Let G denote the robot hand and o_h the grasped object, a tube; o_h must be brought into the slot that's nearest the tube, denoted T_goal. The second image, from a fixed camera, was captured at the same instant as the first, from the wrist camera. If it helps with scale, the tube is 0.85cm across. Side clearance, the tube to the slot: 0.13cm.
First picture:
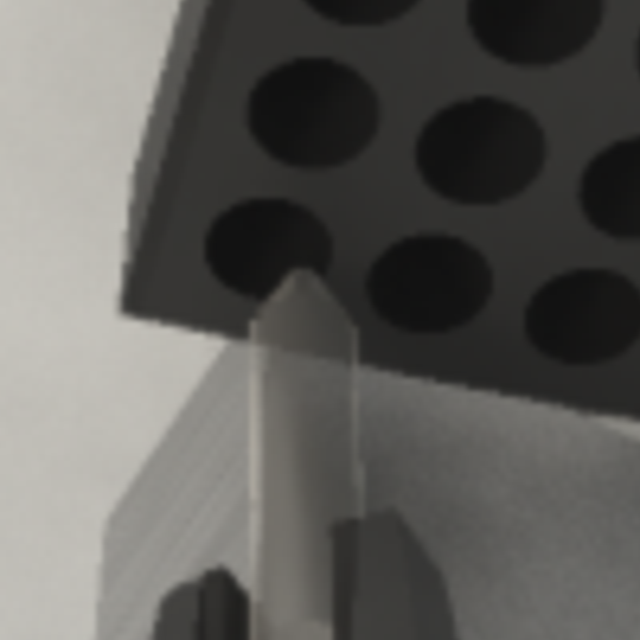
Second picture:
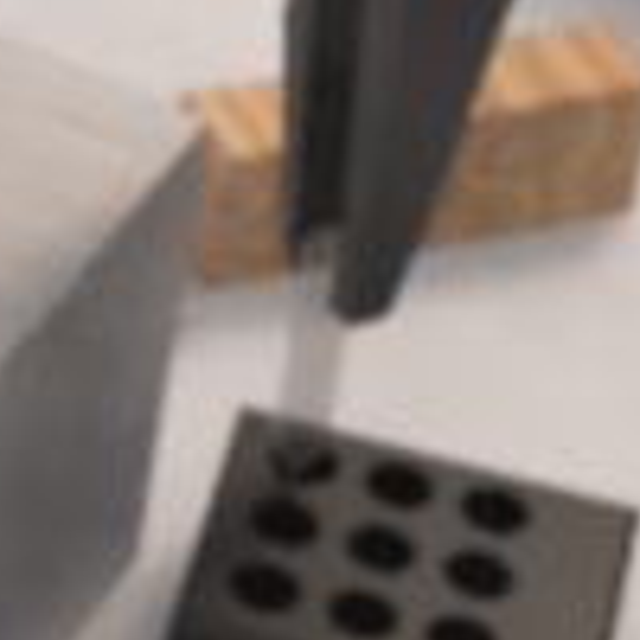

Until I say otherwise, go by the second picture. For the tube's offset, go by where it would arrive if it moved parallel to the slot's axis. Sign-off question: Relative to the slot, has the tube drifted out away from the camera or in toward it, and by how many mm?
In toward the camera, 3 mm

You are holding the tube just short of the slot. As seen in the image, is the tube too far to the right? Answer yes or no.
No

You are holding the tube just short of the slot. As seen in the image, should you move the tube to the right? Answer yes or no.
Yes

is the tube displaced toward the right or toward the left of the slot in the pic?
toward the left
